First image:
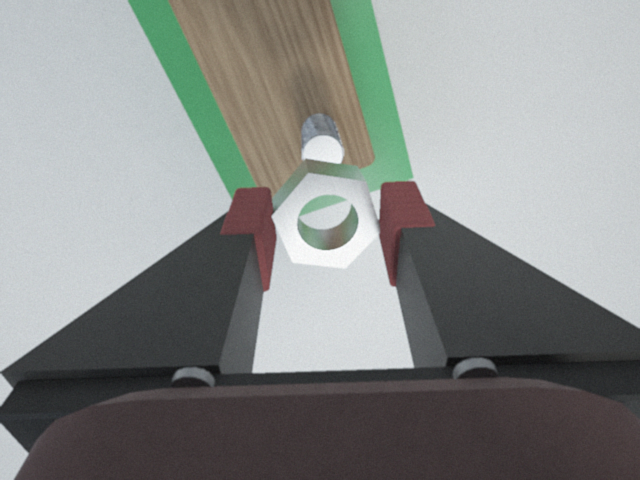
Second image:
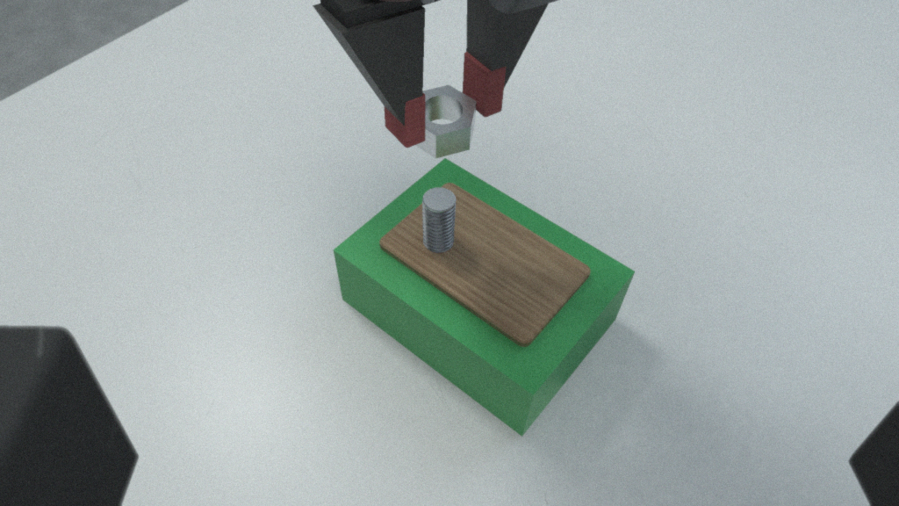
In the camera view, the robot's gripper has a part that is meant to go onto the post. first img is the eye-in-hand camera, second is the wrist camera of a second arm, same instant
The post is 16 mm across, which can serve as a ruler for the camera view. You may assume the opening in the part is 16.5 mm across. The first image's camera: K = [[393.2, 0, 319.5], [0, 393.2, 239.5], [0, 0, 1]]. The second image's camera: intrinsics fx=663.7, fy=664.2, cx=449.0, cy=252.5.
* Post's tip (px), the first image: (322, 154)
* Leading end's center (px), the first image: (323, 203)
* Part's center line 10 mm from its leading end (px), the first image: (326, 218)
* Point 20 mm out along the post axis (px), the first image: (326, 175)
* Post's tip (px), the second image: (439, 198)
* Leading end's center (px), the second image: (442, 133)
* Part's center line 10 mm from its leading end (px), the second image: (442, 115)
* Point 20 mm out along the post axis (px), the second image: (439, 167)
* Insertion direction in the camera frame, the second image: [-0.02, 0.62, 0.79]
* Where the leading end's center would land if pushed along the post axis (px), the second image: (441, 195)
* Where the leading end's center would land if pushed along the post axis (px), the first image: (317, 158)
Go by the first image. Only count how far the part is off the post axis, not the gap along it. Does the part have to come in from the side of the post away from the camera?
Yes
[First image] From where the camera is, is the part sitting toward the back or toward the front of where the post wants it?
back
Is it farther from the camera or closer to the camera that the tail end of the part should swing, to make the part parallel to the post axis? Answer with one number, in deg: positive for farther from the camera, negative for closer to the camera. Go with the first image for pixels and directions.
3
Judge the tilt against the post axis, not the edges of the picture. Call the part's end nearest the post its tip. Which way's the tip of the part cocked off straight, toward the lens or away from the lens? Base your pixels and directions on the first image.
Away
